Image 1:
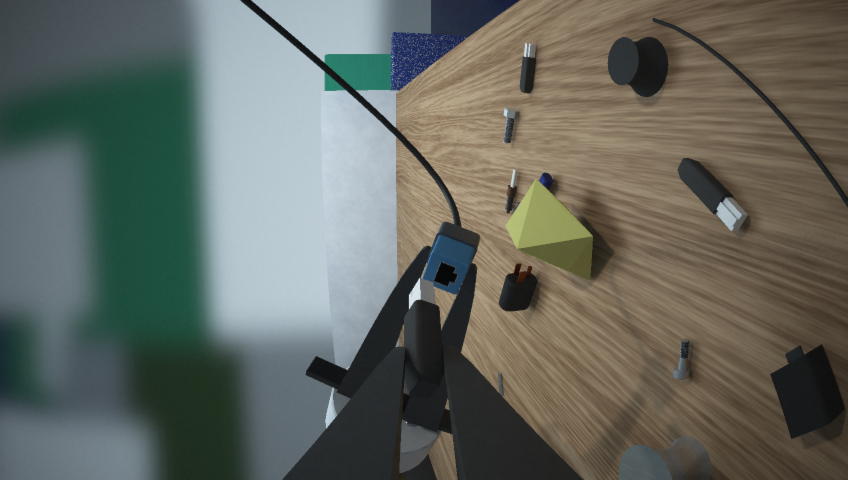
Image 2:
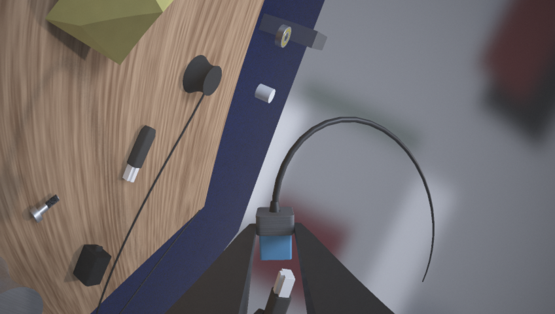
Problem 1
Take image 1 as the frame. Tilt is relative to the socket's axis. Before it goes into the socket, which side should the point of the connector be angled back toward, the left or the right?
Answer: It should be angled back toward the right.
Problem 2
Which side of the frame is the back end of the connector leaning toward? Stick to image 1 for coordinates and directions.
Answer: Right
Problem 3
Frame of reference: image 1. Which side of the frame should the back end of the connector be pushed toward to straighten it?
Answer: Left
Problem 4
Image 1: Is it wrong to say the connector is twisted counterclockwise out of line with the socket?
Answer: Yes
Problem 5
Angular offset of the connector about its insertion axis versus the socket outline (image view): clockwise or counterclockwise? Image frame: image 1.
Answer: clockwise
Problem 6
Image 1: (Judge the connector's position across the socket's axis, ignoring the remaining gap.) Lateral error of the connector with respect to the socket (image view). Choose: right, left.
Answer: Left
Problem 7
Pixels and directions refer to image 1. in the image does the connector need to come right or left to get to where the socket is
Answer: right
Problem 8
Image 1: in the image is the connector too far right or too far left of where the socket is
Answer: too far left
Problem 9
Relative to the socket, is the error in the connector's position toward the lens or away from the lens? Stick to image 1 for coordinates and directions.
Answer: Away from the lens
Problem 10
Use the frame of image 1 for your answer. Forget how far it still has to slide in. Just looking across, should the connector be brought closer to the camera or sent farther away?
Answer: closer
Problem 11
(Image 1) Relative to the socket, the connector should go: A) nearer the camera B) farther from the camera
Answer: A
